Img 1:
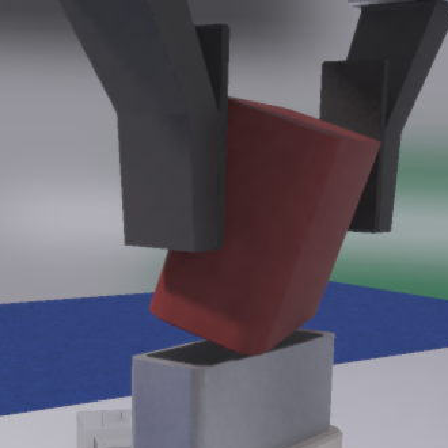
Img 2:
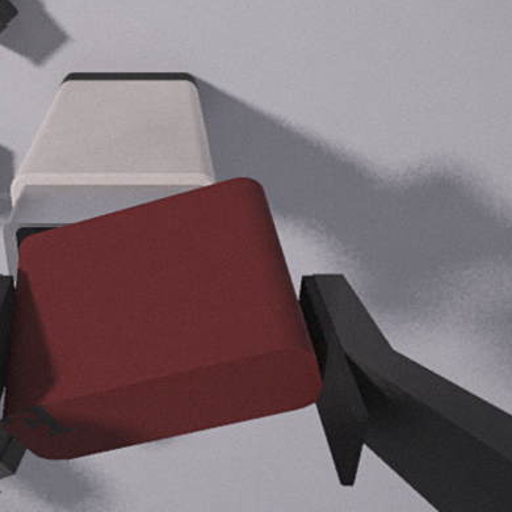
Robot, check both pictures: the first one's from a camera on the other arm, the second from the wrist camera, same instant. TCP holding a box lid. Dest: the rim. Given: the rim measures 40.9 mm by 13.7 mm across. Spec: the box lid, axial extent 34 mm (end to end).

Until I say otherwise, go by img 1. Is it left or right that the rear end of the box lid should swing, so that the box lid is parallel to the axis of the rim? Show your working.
Leading end at [240, 312]
30 mm back along its center line: [300, 143]
If it were straight, that would be at [246, 133]
The difference has a component of 54.7 px right
At about 6.12 px/mm, that's 54.7 / 6.12 = 8.9 mm
Its rear end leans asin(8.9 / 30) = 17° that way, so its leading end points left
Answer: Left

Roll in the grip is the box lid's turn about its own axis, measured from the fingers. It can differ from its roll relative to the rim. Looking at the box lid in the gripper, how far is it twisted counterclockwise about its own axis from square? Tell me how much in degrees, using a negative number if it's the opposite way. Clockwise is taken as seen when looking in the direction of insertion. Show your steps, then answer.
Across its leading end, its midline runs from [189, 291] to [291, 334]
Square in the fingers, that would run from [197, 290] to [285, 336]
So it's rolled about 17° counterclockwise
Answer: 17

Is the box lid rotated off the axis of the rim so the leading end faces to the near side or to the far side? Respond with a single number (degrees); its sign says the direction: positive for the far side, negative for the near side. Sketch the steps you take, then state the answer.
If it were straight, the box lid would be seen about 81° from end-on
It's seen about 76° from end-on
Its rear end leans 81 - 76 = 5° to the near side, so its leading end points to the far side
Answer: 5

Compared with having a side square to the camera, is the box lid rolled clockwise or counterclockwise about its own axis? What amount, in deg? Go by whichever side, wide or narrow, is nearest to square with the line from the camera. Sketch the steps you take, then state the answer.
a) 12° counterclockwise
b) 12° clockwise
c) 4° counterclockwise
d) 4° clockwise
Across its leading end, its midline runs from [189, 291] to [291, 334]
Square to the camera, that would run from [186, 293] to [293, 331]
So it's rolled about 12° clockwise
Answer: b

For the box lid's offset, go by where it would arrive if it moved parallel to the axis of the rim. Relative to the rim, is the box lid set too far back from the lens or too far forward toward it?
Too far back from the lens, 9.4 mm.

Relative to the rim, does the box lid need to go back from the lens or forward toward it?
Forward toward the lens, 9.4 mm.

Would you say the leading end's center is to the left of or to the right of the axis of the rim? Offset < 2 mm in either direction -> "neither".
neither

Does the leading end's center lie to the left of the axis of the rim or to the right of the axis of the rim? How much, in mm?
0.3 mm left

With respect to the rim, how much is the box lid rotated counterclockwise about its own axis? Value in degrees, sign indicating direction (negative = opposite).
18

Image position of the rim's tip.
[241, 344]

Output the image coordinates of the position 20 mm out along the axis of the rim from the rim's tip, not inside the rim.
[245, 220]

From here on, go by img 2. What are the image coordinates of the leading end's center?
[147, 239]

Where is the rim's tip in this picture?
[109, 253]

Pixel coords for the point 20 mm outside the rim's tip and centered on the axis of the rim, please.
[100, 317]

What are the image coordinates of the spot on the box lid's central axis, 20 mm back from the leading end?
[156, 330]

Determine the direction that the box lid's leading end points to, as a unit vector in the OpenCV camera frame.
[-0.09, -0.70, 0.71]

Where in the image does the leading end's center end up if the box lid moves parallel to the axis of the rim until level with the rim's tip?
[147, 229]

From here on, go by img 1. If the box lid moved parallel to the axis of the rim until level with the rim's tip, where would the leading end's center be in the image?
[239, 334]

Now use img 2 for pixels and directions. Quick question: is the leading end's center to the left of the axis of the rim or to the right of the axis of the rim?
Right

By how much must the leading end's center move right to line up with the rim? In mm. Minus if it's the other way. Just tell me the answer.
-7.1
